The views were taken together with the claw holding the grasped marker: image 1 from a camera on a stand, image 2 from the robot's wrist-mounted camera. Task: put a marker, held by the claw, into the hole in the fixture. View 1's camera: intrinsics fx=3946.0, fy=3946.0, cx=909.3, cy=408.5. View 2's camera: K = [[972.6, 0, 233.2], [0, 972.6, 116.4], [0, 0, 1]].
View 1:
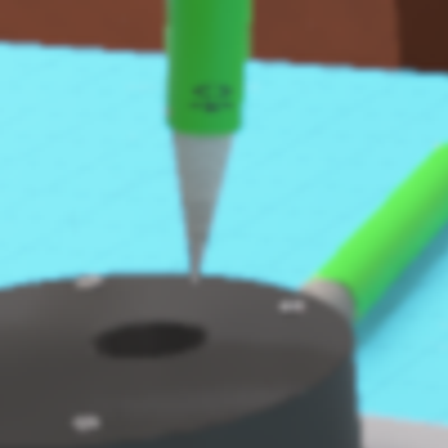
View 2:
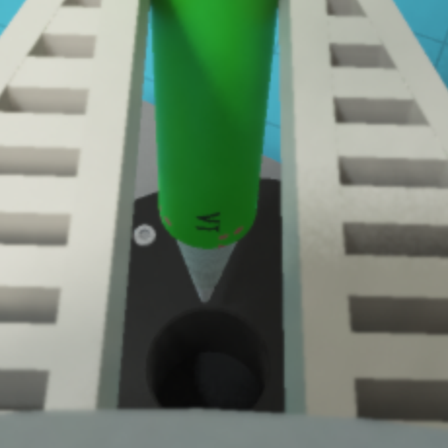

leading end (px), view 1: (195, 280)
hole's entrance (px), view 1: (150, 338)
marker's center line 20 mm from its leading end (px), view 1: (200, 170)
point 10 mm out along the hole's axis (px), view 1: (145, 283)
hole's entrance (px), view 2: (208, 366)
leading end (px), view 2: (204, 298)
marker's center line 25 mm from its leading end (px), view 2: (207, 218)
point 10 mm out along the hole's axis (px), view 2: (207, 350)
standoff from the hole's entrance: 10.0 mm
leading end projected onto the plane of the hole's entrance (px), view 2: (205, 317)
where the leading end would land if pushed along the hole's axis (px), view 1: (200, 335)
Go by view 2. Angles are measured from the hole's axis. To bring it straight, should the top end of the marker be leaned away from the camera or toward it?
Lean it 8 degrees toward the camera.
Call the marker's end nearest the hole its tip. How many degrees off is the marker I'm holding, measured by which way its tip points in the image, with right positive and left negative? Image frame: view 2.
-2°
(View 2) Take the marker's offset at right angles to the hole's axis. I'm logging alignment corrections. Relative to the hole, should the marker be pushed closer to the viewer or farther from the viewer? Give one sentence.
It should be pushed closer to the viewer.
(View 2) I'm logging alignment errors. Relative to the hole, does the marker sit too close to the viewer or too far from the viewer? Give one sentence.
It sits too far from the viewer.
